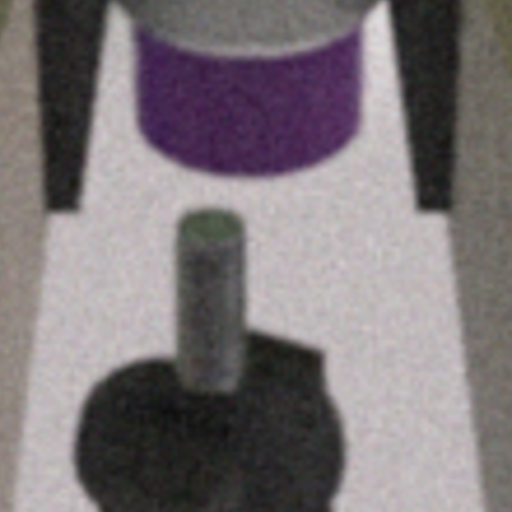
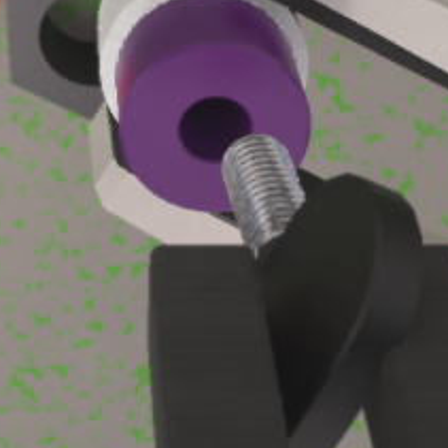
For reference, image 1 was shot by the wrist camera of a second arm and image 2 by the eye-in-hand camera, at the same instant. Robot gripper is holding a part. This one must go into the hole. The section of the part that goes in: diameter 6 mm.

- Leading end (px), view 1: [211, 224]
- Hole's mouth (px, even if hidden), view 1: [248, 117]
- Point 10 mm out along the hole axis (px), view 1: [248, 223]
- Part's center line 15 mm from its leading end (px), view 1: [210, 382]
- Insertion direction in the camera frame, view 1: [0.00, -0.89, -0.46]
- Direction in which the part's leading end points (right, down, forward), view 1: [0.01, -0.92, -0.39]
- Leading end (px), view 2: [255, 163]
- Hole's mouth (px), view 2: [215, 130]
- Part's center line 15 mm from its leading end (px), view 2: [292, 269]
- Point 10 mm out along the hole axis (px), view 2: [226, 189]
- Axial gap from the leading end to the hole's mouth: 9.2 mm
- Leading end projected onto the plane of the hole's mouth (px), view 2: [243, 110]
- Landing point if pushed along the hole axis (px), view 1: [209, 125]

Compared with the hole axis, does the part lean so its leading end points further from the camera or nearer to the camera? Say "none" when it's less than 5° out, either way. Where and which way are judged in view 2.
none

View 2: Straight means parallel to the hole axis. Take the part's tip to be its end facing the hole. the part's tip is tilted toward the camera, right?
yes

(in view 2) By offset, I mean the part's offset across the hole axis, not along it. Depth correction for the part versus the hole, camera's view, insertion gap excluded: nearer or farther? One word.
farther

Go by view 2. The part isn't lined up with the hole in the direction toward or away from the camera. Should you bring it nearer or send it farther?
Farther

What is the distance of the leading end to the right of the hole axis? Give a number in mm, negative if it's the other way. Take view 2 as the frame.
2.8

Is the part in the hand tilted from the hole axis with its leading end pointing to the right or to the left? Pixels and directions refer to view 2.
Left

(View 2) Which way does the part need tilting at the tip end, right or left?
Right

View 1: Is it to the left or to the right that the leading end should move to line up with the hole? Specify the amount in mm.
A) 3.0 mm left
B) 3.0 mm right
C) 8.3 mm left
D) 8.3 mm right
B

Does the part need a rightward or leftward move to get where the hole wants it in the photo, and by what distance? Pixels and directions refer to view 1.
Rightward, 3.0 mm
